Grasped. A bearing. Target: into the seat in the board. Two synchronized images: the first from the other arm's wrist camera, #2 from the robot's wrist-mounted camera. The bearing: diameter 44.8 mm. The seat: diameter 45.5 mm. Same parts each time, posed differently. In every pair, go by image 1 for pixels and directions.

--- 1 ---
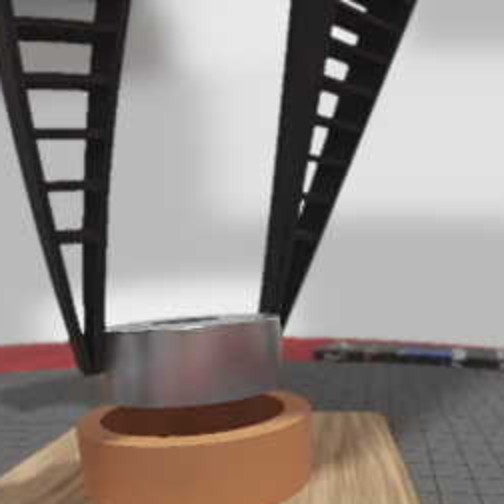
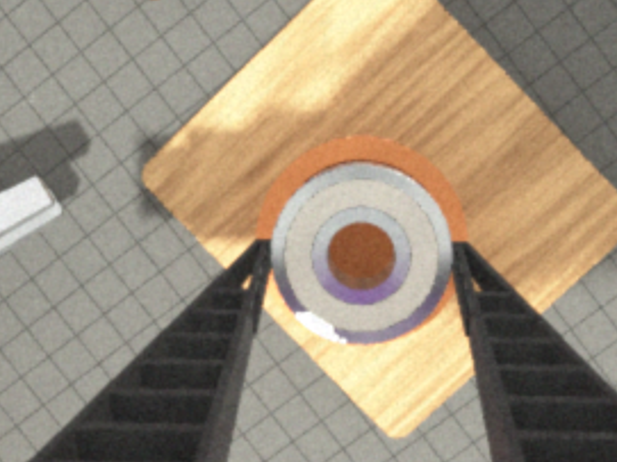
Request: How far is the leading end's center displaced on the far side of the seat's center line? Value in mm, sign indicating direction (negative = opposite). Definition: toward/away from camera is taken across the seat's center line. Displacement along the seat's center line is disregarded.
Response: 0.0
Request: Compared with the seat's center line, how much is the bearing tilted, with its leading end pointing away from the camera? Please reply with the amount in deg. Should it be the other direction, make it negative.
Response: 0.0
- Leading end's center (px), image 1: (190, 385)
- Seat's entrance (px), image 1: (192, 409)

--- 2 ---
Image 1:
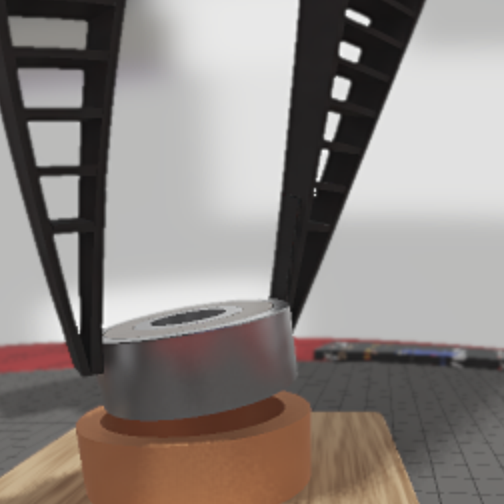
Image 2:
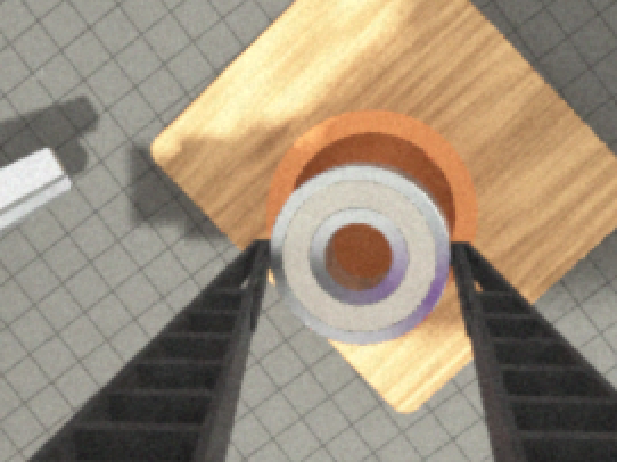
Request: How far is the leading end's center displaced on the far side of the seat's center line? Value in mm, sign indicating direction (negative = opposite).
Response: -6.9
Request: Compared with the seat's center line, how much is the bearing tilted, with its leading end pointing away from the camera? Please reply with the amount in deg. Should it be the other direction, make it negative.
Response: +4.7
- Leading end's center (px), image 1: (199, 383)
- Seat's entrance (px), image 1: (192, 409)

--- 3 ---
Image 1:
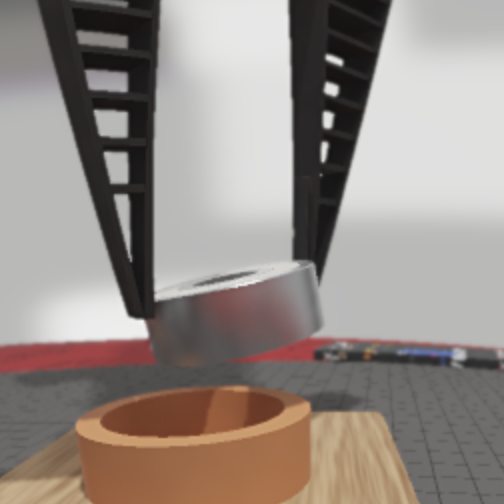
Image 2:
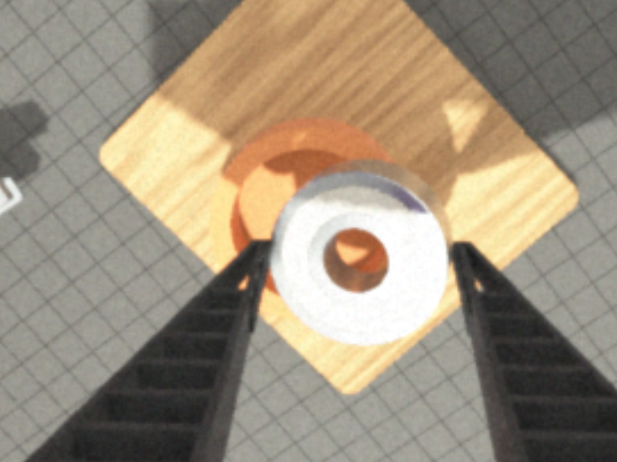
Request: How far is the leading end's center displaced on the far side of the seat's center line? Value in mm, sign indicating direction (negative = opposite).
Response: +10.0
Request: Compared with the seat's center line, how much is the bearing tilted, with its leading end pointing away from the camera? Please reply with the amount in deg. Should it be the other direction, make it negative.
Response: +5.9
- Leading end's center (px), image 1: (238, 337)
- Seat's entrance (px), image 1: (192, 409)

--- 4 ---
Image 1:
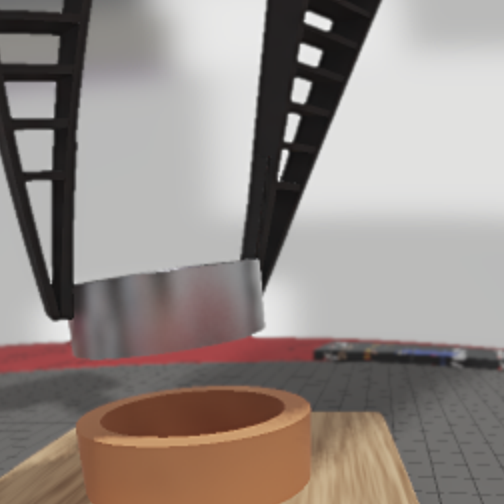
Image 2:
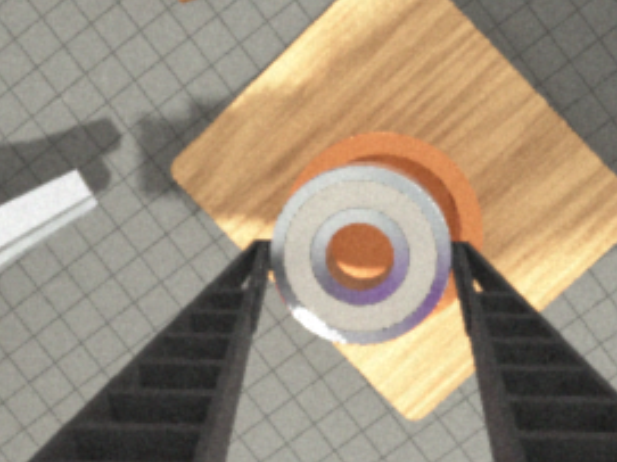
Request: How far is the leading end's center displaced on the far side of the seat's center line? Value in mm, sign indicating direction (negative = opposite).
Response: -3.2
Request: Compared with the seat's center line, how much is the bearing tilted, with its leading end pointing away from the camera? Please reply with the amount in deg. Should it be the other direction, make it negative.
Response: +2.8
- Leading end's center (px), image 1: (169, 336)
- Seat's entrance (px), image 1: (192, 409)

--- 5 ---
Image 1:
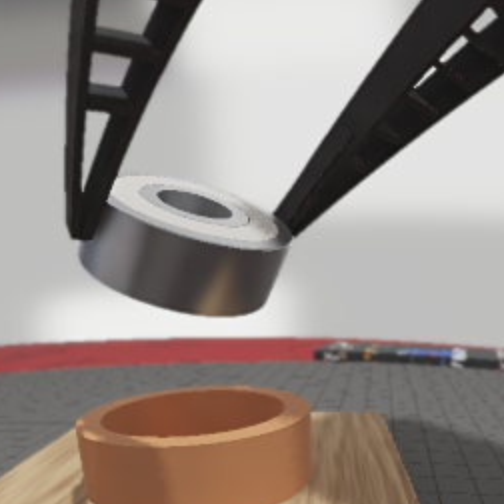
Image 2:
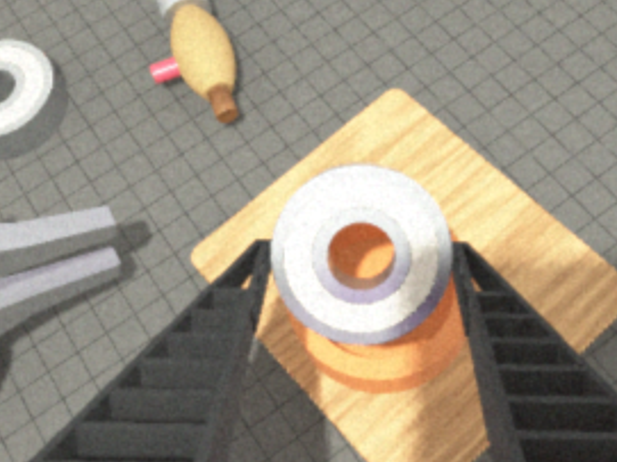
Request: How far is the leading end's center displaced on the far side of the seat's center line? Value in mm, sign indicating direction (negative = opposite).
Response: -3.5
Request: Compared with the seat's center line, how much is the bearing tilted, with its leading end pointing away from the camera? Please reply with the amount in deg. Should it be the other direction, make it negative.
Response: +26.8
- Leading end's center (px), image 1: (175, 266)
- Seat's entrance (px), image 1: (192, 409)
